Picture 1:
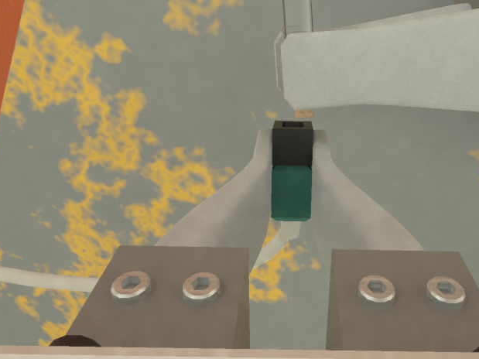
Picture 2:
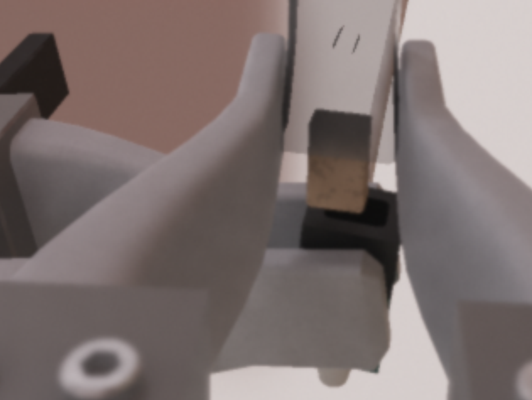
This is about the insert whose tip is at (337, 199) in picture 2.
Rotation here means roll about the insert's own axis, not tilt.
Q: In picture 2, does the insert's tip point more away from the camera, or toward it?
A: away

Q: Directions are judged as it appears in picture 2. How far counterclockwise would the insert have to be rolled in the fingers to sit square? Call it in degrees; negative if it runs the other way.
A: 9

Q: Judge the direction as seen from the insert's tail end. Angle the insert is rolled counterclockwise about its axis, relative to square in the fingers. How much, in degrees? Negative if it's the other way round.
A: -9

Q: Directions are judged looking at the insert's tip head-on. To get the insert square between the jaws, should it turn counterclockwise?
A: no
